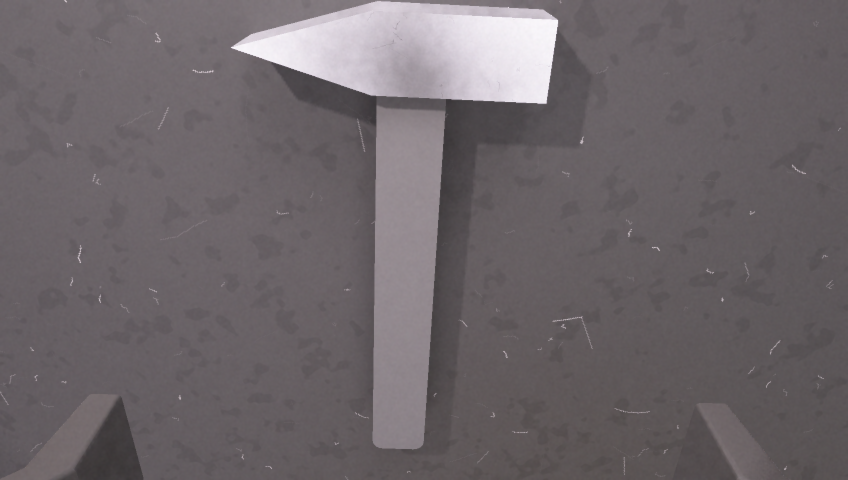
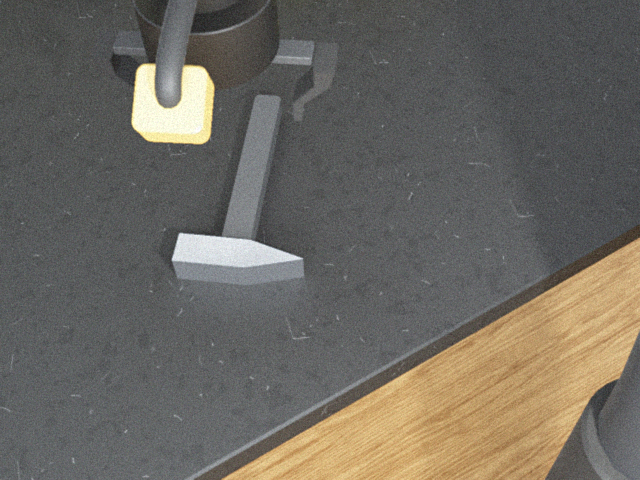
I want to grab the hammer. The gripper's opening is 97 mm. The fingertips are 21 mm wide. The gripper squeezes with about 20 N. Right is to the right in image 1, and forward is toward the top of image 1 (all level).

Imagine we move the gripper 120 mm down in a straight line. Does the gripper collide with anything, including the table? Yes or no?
No
